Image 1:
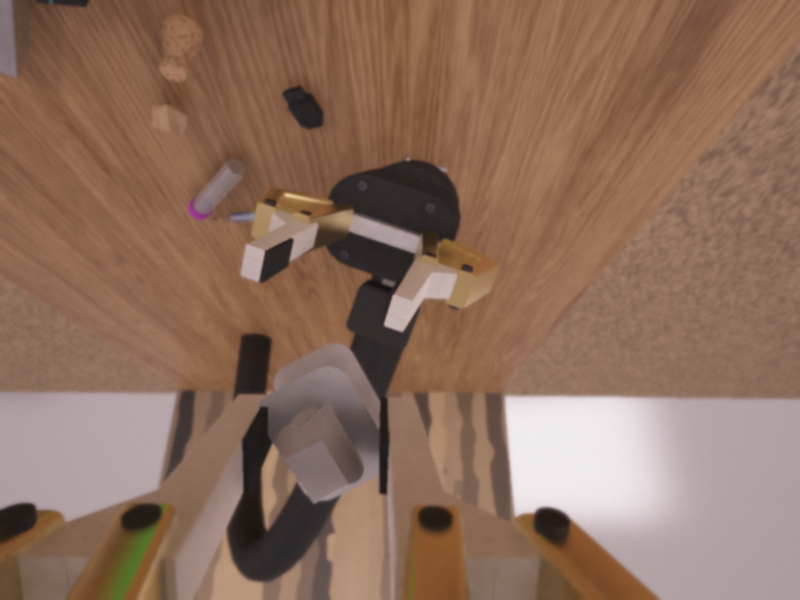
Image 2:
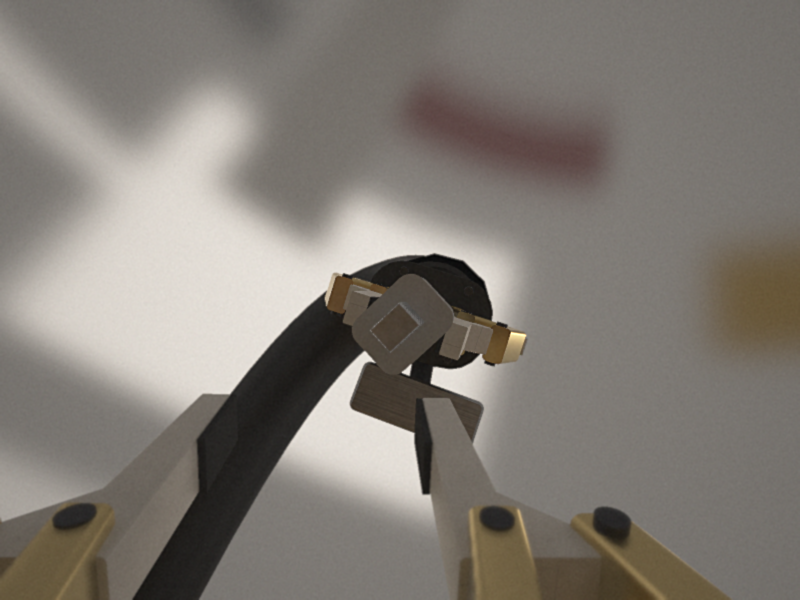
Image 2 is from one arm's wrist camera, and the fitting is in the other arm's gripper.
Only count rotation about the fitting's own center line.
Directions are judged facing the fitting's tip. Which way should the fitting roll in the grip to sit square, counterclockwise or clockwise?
counterclockwise

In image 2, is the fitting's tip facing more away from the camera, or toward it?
toward

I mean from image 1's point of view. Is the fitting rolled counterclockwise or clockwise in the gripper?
counterclockwise

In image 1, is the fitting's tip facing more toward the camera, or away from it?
away
